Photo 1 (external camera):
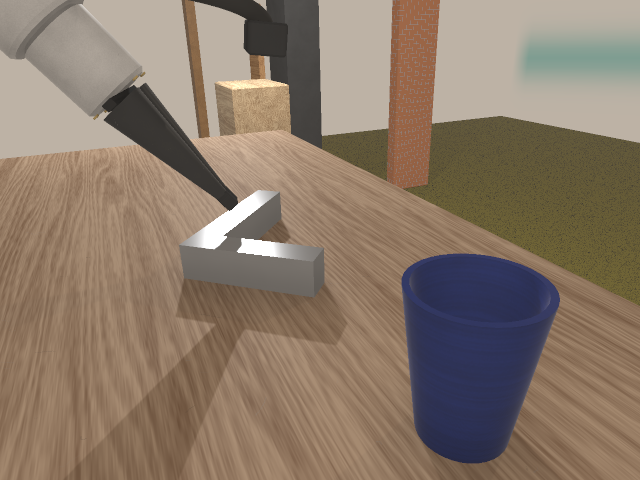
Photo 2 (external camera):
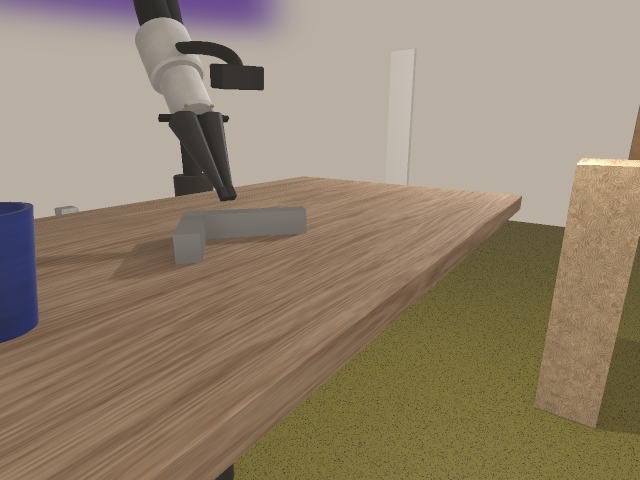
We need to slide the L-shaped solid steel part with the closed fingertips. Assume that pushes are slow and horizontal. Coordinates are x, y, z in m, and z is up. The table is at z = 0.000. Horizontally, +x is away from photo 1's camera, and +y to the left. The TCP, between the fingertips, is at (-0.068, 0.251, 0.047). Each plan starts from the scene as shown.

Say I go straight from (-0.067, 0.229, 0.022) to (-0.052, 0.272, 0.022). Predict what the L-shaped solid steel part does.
It slides, and turns counterclockwise by about 20° (seen from above).

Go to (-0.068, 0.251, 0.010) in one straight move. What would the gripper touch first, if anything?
The L-shaped solid steel part

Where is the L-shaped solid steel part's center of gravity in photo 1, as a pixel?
(247, 241)

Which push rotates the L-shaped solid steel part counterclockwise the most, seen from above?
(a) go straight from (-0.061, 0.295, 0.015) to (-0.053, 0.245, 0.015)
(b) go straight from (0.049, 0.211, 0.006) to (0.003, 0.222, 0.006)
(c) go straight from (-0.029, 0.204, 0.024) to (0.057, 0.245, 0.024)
(c)

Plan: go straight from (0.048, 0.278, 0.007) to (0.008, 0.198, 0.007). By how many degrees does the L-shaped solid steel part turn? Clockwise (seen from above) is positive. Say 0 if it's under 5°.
25

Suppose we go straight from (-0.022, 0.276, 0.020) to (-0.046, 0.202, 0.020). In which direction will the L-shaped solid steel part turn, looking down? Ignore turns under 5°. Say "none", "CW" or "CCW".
CW

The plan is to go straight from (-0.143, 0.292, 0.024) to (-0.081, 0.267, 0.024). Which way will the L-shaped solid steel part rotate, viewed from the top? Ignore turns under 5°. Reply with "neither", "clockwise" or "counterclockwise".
clockwise
